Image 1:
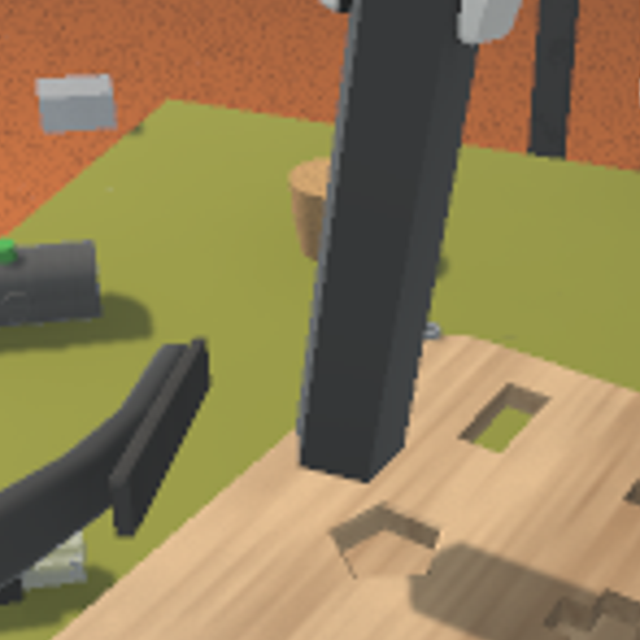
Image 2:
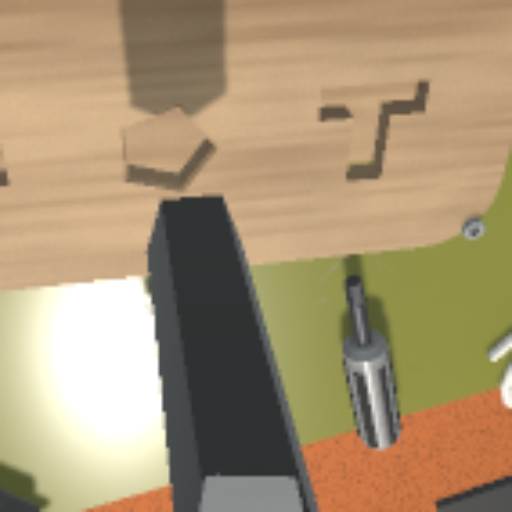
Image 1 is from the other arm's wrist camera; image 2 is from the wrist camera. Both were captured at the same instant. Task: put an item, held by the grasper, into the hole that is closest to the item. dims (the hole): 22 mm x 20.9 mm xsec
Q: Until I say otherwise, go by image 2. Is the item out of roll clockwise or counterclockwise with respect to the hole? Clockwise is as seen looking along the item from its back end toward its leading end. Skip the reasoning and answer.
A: Clockwise

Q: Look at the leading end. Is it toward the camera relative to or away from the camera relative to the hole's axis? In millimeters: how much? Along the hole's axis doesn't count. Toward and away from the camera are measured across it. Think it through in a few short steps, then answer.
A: Image 2: leading end at [193, 233], hole at [166, 151]
Image 1: leading end at [345, 446], hole at [388, 541]
Let g be the gap along the axis, d the offset away from image 2's camera, and s the offset to the right in image 2
s ≈ 1.6 mm
In image 2 it looks 19.2 mm out along the axis: 0.52 g + 0.85 d - 0.01 s = 19.2
In image 1 it looks 18.0 mm out along the axis: 0.75 g + 0.24 d - 0.62 s = 18.0
Solving: g = 22.5 mm, d = 8.8 mm
So: Away, 8.8 mm

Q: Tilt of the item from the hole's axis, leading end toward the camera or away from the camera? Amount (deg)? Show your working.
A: If it were straight, the item would be seen about 37° from end-on
It's seen about 30° from end-on
Its back end leans 37 - 30 = 7° toward the camera, so its leading end points away from the camera
So: Away, 7°

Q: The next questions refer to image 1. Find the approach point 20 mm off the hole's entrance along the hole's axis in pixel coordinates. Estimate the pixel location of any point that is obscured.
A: [389, 463]

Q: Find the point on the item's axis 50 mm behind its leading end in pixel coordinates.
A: [380, 223]

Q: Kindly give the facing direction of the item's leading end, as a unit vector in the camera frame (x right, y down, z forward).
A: [-0.17, 0.82, 0.55]

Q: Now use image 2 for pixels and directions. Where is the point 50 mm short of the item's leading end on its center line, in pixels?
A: [221, 371]

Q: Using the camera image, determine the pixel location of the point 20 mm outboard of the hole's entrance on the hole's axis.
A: [177, 197]

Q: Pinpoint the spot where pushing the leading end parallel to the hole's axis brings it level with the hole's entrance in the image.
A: [179, 179]

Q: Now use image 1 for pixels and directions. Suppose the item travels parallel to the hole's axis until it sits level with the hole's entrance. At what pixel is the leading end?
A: [345, 535]

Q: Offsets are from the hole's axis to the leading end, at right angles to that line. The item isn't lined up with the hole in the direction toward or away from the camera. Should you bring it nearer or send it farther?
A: Nearer

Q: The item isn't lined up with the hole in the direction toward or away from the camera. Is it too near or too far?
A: Too far
